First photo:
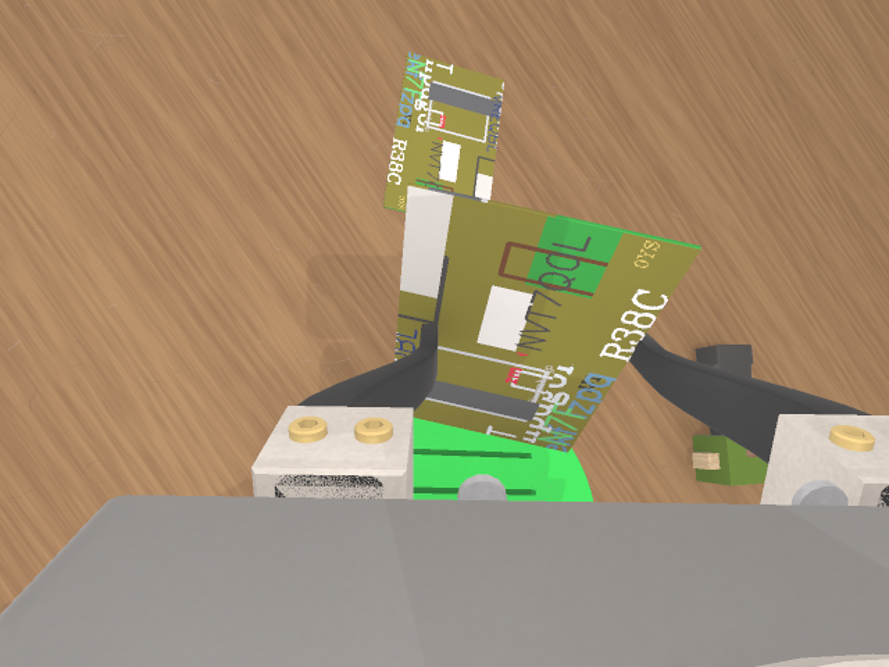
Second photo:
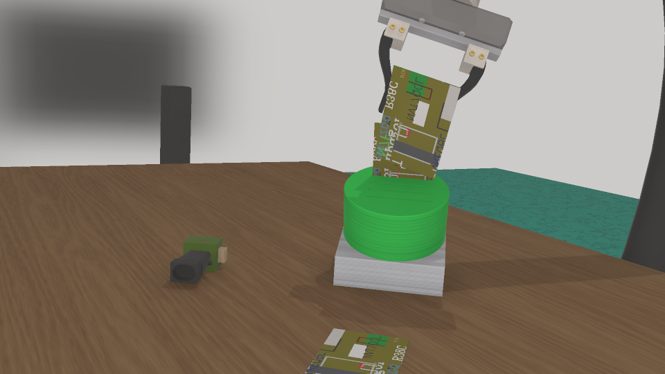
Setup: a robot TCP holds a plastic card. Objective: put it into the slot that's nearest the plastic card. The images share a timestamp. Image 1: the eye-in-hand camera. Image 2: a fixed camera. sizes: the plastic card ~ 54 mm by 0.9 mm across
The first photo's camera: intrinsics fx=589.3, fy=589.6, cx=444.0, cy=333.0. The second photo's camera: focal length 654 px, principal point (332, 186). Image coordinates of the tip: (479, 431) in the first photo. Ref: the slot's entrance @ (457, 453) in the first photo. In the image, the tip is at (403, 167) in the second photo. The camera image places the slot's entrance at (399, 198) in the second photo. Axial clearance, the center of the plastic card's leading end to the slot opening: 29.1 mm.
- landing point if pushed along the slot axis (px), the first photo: (451, 459)
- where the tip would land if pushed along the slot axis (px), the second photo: (401, 197)

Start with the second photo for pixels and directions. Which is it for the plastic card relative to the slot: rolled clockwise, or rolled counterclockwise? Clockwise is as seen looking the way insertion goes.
clockwise

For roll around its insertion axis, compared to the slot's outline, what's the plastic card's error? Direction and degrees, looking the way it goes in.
Clockwise 15°

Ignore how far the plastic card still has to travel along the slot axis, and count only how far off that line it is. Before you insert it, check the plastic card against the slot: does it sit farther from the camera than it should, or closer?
Farther

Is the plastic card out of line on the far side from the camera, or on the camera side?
On the far side from the camera, 2.3 mm.
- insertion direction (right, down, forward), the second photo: [0.00, 0.87, 0.49]
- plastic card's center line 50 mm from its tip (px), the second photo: (416, 116)
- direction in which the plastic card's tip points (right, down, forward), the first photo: [-0.11, 0.59, 0.80]
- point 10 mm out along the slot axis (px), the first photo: (466, 443)

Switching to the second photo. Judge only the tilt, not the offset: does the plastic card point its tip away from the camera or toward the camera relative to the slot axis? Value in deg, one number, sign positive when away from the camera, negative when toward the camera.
+8

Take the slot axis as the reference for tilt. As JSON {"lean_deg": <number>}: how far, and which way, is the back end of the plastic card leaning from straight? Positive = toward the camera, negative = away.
{"lean_deg": 8}
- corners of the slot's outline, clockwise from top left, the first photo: (378, 447), (530, 453), (530, 458), (378, 453)

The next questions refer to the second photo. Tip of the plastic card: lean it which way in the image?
Right

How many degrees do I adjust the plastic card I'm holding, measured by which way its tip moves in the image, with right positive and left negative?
9°

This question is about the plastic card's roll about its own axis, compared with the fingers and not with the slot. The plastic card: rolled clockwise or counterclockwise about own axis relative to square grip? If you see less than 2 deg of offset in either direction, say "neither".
clockwise
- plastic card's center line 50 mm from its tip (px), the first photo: (513, 332)

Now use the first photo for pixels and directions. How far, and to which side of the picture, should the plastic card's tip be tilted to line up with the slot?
9° to the left
